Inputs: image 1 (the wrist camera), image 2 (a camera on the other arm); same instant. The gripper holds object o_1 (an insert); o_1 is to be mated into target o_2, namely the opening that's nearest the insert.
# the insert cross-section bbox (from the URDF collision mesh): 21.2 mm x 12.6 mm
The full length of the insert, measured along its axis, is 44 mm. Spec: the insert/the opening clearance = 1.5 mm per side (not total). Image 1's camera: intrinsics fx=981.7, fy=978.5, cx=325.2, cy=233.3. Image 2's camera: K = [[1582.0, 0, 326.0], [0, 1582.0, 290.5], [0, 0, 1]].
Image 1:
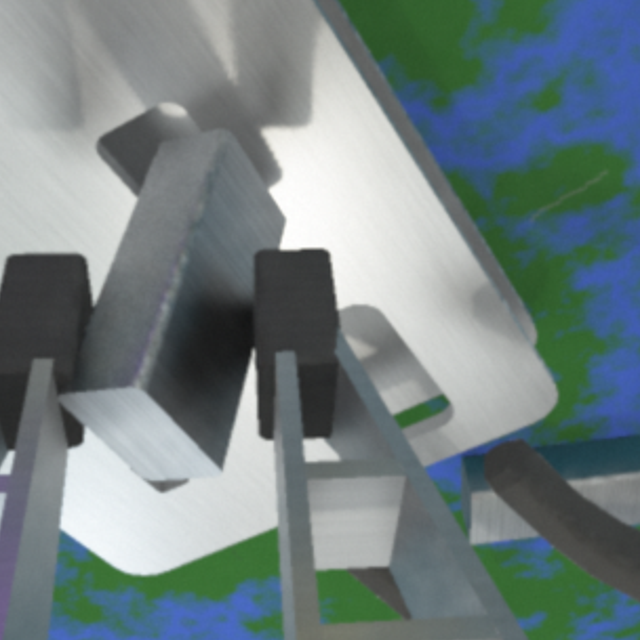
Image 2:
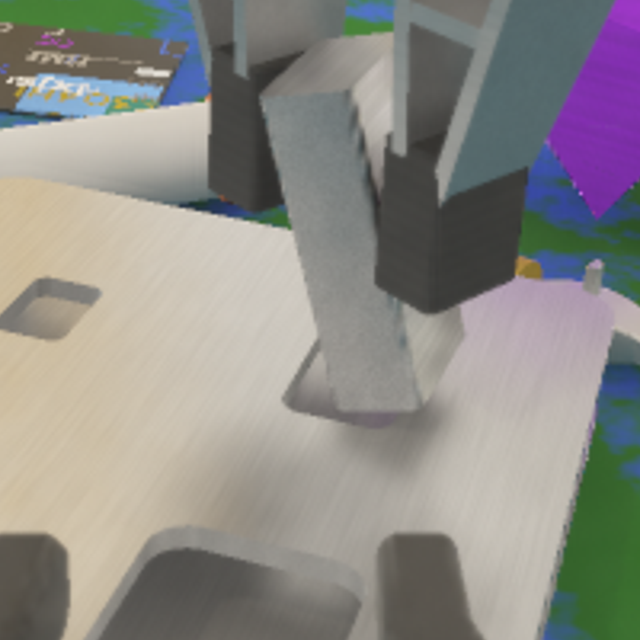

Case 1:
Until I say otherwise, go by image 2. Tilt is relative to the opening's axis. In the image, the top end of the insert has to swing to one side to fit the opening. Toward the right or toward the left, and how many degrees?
Toward the right, 17°
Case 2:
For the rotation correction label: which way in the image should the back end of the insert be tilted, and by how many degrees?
Right, 17°
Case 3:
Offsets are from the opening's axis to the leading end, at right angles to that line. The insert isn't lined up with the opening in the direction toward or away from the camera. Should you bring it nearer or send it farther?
Farther
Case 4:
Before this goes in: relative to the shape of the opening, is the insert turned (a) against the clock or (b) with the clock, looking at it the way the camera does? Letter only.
b
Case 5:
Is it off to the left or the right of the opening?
right
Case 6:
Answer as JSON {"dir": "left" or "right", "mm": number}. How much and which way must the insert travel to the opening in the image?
{"dir": "left", "mm": 6.2}
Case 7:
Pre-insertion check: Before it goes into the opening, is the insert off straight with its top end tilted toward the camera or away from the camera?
Its top end is tilted 2° away from the camera.
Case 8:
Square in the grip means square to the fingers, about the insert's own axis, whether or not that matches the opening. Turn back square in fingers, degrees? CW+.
+28°
